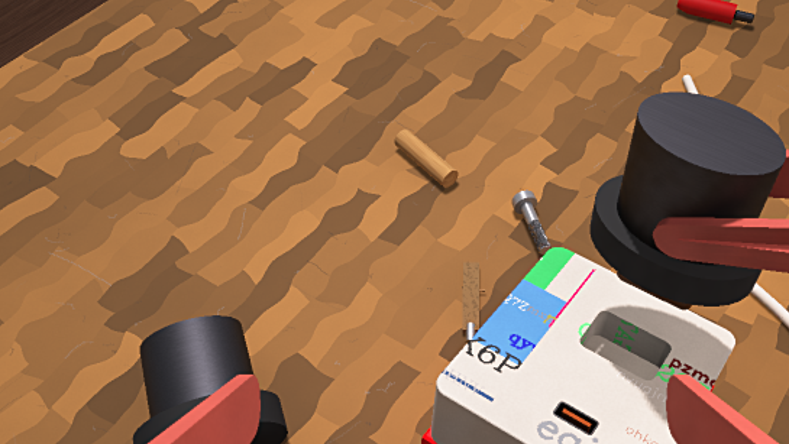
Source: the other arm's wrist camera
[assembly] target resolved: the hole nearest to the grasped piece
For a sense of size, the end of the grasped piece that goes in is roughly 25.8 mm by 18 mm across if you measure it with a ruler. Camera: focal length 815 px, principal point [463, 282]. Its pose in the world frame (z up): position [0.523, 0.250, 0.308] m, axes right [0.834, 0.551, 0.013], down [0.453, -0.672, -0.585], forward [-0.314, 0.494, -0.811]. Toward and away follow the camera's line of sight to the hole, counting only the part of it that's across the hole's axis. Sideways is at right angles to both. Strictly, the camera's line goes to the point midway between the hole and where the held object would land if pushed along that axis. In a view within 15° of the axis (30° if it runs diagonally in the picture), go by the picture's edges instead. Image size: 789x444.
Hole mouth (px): [625, 344]

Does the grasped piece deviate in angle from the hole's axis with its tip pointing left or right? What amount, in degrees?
Right, 2.0°

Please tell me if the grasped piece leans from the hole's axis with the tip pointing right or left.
Right

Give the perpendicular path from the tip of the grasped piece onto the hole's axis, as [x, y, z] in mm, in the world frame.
[-0.9, -12.4, 1.9]

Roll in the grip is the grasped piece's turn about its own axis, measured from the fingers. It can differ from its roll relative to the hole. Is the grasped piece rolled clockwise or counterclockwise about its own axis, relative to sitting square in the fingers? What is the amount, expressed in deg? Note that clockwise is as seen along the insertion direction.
0.0°

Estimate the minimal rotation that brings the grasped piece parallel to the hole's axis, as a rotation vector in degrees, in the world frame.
[-10, 0, 0]

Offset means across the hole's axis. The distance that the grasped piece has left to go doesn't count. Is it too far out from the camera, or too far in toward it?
Too far out from the camera, 12.2 mm.

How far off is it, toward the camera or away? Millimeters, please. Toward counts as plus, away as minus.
-12.2 mm

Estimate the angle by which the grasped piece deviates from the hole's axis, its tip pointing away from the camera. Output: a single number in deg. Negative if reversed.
+9.9

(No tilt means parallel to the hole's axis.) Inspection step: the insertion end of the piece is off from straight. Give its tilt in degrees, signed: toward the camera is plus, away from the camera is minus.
-9.9°
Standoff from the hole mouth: 23.6 mm

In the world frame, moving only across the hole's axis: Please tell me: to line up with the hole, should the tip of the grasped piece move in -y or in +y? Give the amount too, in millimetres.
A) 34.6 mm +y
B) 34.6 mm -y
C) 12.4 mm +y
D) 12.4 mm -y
D
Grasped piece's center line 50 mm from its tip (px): [697, 171]

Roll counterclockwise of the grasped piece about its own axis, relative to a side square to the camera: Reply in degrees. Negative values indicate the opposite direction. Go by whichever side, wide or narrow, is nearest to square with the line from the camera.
-10.4
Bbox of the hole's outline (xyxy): [576, 308, 674, 383]
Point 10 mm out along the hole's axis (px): [633, 325]

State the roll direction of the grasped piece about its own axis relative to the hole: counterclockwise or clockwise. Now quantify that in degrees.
Counterclockwise, 0.6°
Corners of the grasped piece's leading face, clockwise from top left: [639, 242], [707, 275], [686, 312], [616, 278]

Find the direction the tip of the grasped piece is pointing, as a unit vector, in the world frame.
[0.01, 0.02, -1.00]
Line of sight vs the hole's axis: 42.0°
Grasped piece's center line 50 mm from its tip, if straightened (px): [710, 154]
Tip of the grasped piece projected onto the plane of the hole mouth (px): [643, 323]
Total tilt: 10.1°
